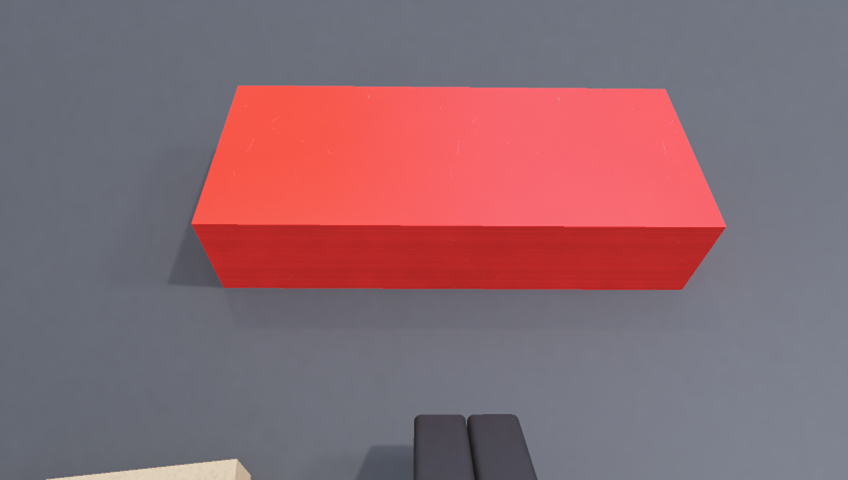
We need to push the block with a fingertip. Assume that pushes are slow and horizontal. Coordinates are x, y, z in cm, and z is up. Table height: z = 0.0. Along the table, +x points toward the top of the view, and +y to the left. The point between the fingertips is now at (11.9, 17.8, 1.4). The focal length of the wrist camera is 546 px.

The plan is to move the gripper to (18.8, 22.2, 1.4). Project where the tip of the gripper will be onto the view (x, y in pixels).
(296, 196)

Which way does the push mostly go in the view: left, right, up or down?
up

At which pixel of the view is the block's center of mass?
(453, 184)

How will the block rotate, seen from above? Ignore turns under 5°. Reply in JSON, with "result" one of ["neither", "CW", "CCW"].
{"result": "CW"}

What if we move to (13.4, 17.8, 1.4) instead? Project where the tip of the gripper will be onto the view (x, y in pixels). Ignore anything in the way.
(463, 376)

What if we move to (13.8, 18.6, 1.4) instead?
(428, 359)
